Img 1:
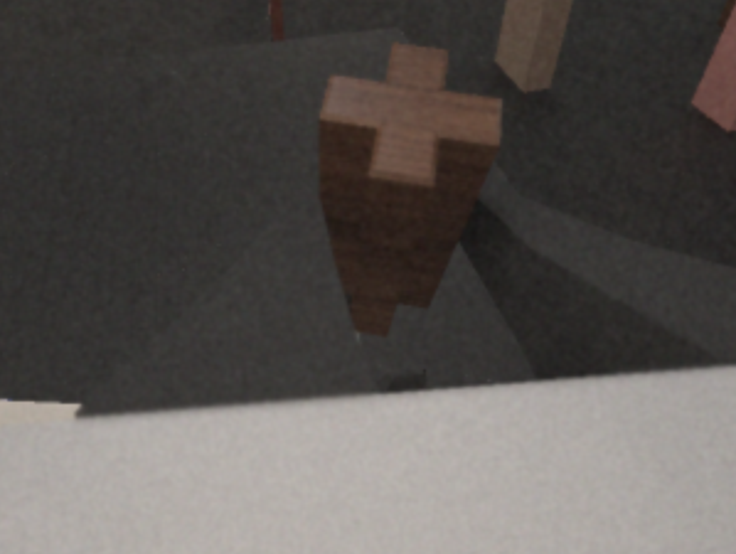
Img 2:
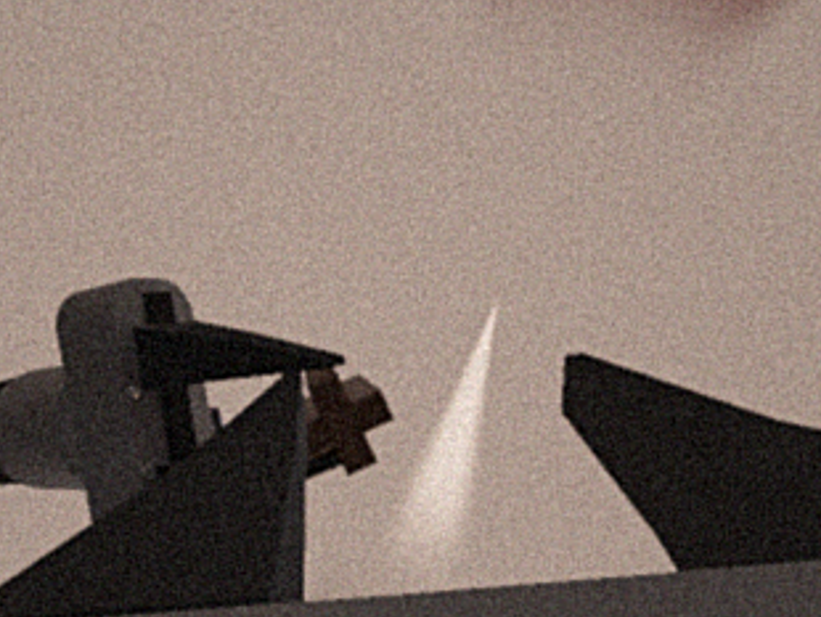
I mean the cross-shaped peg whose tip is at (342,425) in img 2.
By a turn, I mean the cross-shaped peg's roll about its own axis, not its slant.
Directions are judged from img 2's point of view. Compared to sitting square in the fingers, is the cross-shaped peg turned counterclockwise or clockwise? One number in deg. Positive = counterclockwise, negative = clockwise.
16

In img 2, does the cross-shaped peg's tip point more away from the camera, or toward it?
Toward

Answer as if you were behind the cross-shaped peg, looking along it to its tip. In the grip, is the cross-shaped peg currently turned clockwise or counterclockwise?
Clockwise
